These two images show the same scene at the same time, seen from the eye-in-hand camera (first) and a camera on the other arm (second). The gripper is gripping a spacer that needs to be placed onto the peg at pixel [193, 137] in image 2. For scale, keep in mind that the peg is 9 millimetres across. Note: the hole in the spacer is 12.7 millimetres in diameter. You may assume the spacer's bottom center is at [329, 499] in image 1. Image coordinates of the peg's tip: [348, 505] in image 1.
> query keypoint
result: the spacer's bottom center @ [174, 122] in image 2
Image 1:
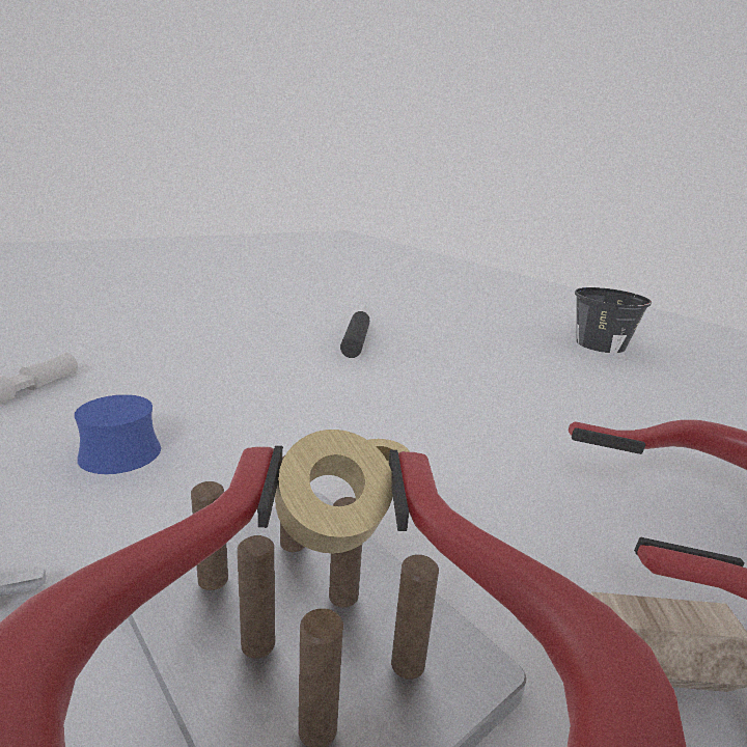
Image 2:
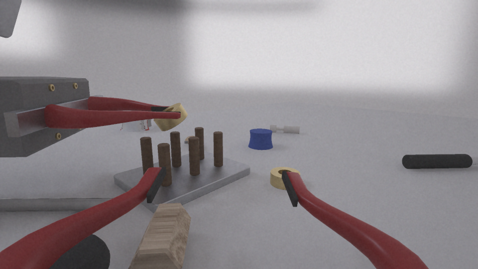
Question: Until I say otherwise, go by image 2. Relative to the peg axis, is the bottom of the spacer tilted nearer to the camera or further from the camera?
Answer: further
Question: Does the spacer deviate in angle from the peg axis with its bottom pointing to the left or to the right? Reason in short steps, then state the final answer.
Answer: Bottom at [174, 122]
10 mm back along its center line: [167, 112]
If it were straight, that would be at [173, 110]
The difference has a component of 6.2 px to the left
At about 1.24 px/mm, that's 6.2 / 1.24 = 5.0 mm
Its tail end leans asin(5.0 / 10) = 30° that way, so its bottom points to the right
Final answer: right
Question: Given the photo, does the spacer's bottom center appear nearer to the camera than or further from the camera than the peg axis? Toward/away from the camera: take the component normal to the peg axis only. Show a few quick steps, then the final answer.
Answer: Image 2: bottom at [174, 122], peg at [193, 137]
Image 1: bottom at [329, 499], peg at [348, 505]
Let g be the gap along the axis, d the offset away from image 2's camera, and s the offset to the right in image 2
s ≈ -15.2 mm
In image 2 it looks 13.9 mm out along the axis: 0.97 g + 0.25 d + 0.01 s = 13.9
In image 1 it looks -4.7 mm across the axis (right is positive): -1.0 d - 0.08 s = -4.7
Solving: g = 13.0 mm, d = 5.9 mm
Final answer: further
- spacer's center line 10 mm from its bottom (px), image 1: [336, 481]
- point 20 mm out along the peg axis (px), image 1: [352, 442]
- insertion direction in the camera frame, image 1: [-0.07, 0.92, 0.38]
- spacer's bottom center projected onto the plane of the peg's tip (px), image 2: [175, 136]
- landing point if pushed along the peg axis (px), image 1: [328, 542]
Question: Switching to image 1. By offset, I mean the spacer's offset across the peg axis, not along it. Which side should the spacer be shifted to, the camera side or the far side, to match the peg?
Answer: The far side, 15.5 mm.
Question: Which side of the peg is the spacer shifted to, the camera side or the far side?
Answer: The camera side, 15.5 mm.
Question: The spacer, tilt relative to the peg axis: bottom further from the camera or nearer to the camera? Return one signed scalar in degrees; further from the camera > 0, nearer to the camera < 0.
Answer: 30
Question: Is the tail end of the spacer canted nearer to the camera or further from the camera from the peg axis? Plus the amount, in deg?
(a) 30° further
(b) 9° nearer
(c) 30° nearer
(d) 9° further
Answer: c
